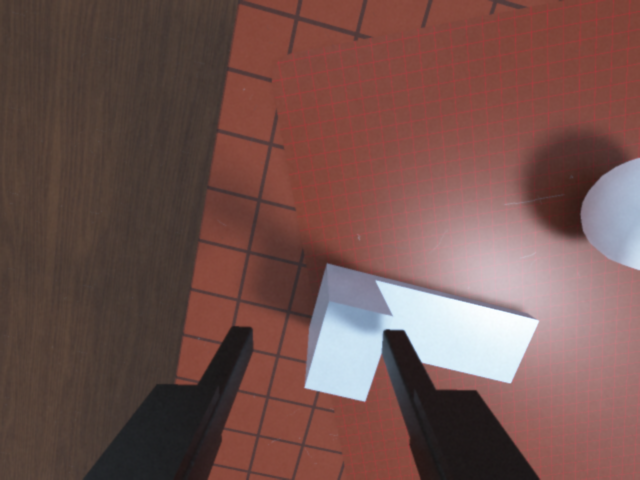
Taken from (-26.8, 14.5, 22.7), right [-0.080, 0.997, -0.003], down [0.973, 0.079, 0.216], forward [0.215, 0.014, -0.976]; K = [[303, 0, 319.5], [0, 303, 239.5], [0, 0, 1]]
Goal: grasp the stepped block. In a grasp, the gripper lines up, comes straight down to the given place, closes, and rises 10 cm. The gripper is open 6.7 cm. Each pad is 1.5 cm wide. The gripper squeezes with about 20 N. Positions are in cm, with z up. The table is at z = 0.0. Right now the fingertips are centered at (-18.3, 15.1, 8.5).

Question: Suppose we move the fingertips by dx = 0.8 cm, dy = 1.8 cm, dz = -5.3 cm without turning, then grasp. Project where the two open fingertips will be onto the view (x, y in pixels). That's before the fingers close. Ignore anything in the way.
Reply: (294, 310) and (390, 312)

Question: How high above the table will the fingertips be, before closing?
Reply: 3.1 cm

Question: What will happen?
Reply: It's held firmly, and lifts cleanly.
